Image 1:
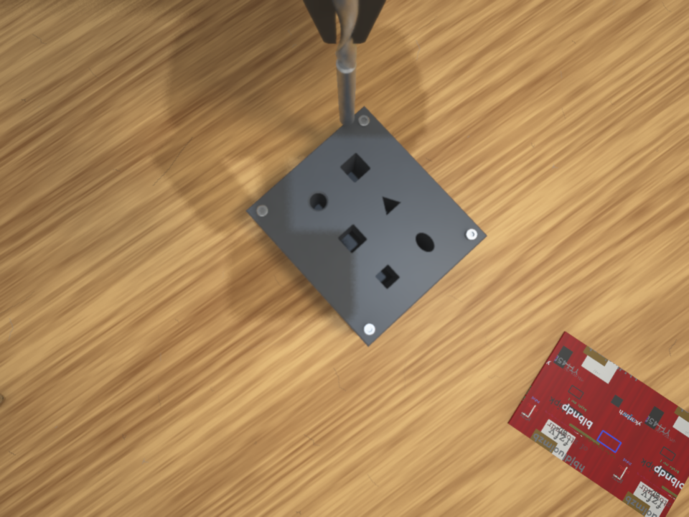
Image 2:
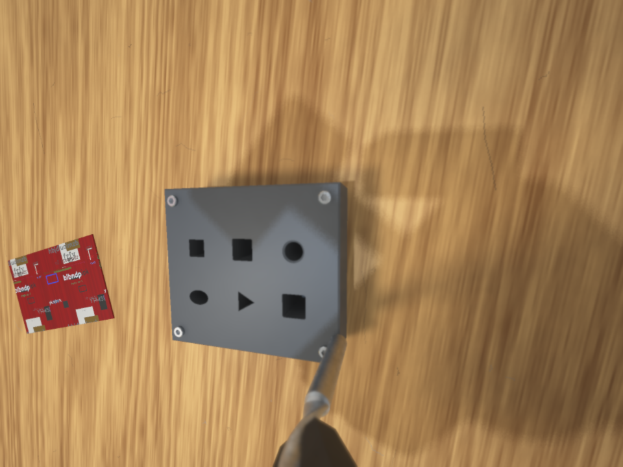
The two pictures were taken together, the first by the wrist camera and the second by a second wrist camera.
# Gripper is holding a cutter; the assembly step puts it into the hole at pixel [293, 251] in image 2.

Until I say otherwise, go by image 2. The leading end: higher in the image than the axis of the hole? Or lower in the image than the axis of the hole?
lower
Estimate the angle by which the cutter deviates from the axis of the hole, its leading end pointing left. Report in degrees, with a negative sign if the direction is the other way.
-1
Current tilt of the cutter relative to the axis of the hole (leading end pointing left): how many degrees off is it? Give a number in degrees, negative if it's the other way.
-1
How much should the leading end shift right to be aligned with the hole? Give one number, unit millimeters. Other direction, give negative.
-18.1
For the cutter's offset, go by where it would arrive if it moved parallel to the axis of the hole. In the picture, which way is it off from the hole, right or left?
right
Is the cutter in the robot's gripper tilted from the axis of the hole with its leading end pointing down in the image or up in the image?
down
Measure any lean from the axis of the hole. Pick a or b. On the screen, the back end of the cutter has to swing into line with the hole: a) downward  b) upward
a
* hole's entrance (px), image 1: [318, 201]
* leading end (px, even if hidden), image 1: [346, 119]
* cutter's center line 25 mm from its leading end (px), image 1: [346, 79]
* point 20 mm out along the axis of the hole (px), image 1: [312, 185]
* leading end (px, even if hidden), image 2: [338, 341]
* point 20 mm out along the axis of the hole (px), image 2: [271, 261]
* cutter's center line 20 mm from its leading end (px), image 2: [327, 373]
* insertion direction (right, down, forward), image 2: [0.25, -0.08, 0.96]
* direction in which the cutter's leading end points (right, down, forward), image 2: [0.27, -0.04, 0.96]
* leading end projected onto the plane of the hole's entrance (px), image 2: [339, 340]
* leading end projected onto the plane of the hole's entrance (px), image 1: [346, 120]
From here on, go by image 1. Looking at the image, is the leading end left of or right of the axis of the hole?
right
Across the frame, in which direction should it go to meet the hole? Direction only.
left
